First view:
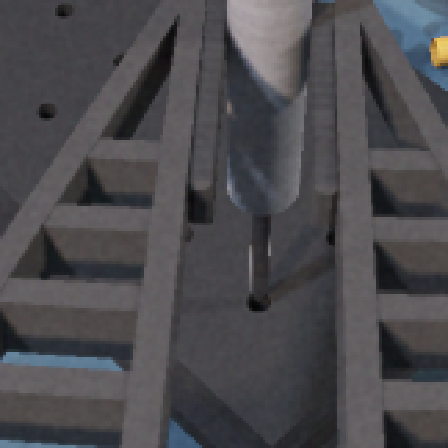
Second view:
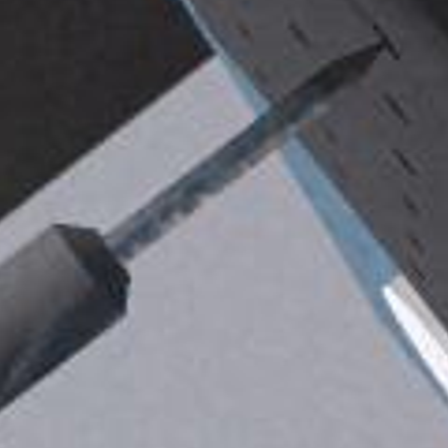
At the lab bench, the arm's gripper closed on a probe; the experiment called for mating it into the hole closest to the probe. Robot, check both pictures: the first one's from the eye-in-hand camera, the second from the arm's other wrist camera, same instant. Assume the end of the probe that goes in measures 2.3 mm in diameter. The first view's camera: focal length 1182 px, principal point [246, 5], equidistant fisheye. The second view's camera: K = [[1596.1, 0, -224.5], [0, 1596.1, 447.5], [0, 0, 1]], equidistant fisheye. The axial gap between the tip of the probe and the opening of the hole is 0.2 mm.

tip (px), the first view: [258, 301]
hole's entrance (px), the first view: [258, 302]
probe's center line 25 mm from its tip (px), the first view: [263, 185]
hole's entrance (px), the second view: [386, 41]
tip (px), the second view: [384, 43]
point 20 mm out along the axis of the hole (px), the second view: [148, 224]
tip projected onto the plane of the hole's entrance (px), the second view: [386, 41]
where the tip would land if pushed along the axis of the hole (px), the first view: [258, 302]
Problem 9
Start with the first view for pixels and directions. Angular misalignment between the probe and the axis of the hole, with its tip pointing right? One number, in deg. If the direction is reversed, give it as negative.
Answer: 0
